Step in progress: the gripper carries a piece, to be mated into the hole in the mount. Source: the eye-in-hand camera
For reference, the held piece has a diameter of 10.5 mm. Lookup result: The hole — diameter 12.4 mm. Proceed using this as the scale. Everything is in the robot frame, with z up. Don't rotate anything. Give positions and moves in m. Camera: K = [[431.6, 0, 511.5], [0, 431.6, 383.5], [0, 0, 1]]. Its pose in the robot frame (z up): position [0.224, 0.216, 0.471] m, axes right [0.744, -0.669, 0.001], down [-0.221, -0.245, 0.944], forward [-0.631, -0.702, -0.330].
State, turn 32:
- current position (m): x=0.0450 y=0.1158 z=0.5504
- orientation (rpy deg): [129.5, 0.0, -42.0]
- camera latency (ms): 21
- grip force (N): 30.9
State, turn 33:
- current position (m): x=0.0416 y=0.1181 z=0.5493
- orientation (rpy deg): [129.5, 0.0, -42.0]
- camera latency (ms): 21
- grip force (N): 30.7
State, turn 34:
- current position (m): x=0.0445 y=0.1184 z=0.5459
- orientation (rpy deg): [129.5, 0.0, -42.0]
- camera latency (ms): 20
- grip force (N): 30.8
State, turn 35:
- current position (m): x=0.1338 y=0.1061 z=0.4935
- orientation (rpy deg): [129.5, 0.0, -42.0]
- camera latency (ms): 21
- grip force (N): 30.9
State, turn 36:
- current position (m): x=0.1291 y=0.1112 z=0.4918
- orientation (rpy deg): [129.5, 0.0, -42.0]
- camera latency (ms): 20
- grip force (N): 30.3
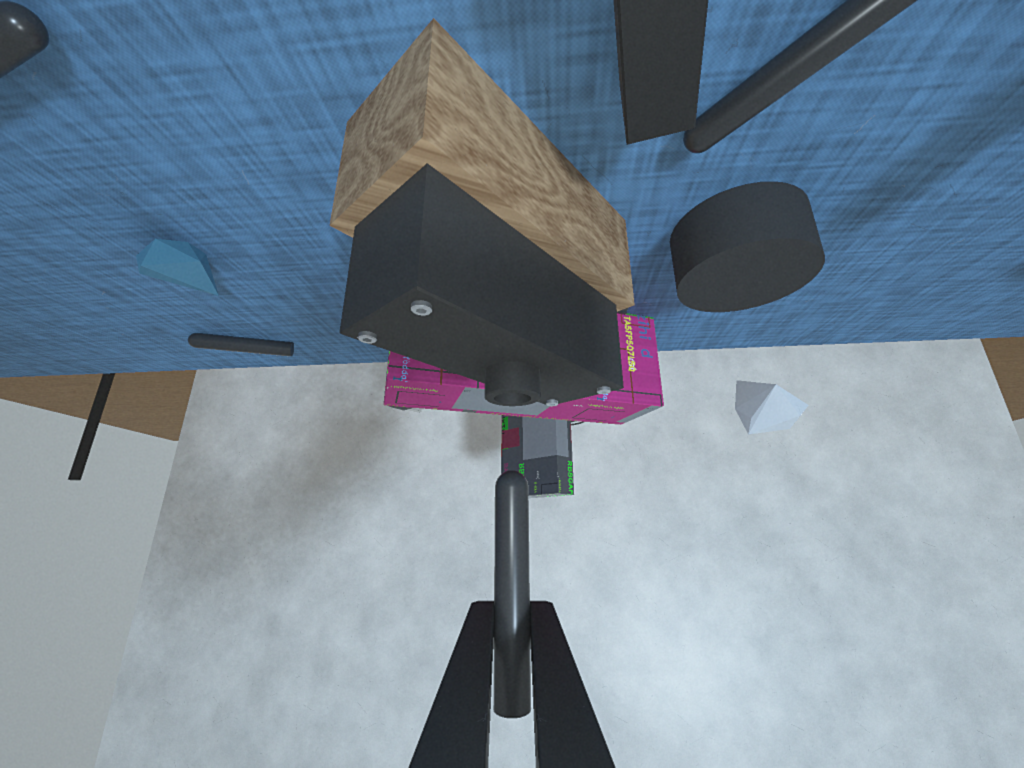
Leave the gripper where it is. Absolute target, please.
x=0.1291 y=0.1112 z=0.4918
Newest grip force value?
30.3 N
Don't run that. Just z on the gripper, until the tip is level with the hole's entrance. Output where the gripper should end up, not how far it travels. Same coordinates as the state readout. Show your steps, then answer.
Now at x=0.1291 y=0.1112 z=0.4918
Move by x=0.0000 y=0.0000 z=-0.0235
x: 0.1291 + 0.0000 = 0.1291
y: 0.1112 + 0.0000 = 0.1112
z: 0.4918 - 0.0235 = 0.4683
So: x=0.1291 y=0.1112 z=0.4683
